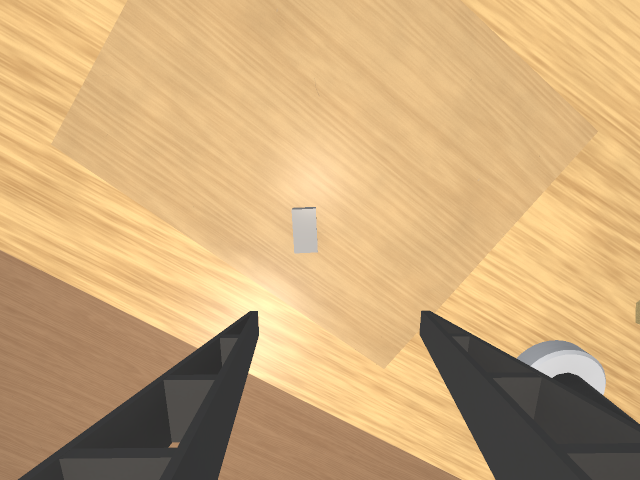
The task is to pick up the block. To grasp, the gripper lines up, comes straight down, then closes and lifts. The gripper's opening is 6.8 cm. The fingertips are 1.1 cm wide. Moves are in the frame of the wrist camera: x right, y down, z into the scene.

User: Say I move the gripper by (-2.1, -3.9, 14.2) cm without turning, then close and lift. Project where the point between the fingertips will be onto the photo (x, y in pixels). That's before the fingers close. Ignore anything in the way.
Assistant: (305, 234)

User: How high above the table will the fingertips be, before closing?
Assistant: 1.6 cm

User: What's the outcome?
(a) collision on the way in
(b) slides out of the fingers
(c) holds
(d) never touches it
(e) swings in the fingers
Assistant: d

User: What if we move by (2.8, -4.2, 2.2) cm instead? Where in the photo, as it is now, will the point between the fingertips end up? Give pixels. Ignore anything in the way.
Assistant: (392, 225)

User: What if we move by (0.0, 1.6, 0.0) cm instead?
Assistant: (339, 360)
